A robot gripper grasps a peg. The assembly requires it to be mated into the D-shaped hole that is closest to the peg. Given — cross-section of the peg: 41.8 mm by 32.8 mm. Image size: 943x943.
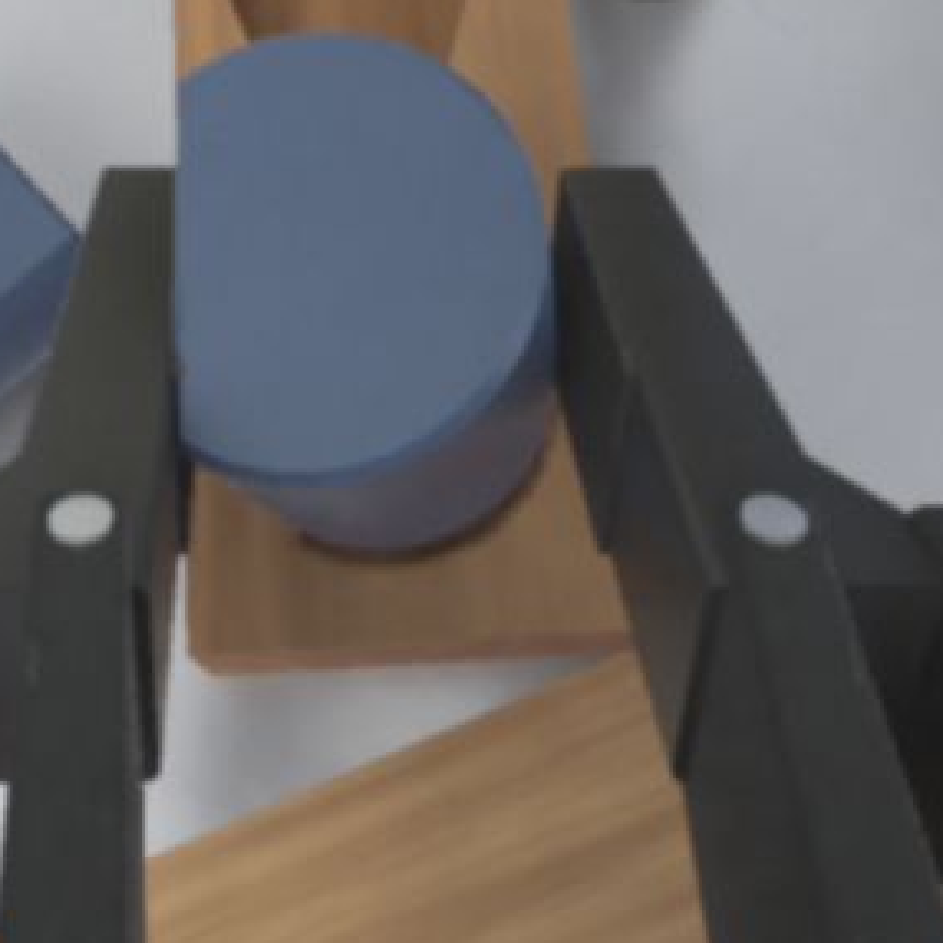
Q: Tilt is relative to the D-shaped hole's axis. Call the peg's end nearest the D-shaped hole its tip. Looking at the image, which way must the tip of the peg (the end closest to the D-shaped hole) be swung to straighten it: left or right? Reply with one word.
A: left
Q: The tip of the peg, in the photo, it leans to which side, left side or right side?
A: right
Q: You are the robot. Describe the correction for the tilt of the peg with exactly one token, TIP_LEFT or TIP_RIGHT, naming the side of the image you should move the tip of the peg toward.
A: TIP_LEFT
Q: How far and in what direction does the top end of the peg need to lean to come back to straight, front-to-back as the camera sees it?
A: 3.7° away from the camera
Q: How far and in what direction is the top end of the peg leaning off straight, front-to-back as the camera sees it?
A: 3.7° toward the camera
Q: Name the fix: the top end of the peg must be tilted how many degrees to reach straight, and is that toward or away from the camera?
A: 3.7 degrees away from the camera
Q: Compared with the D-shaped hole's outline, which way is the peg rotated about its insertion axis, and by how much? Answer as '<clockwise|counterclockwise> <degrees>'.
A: clockwise 2.6
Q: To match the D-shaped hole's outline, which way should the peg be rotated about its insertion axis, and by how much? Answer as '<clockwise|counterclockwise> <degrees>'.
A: counterclockwise 2.6
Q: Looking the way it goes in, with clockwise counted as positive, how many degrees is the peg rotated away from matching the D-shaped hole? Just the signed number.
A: +2.6
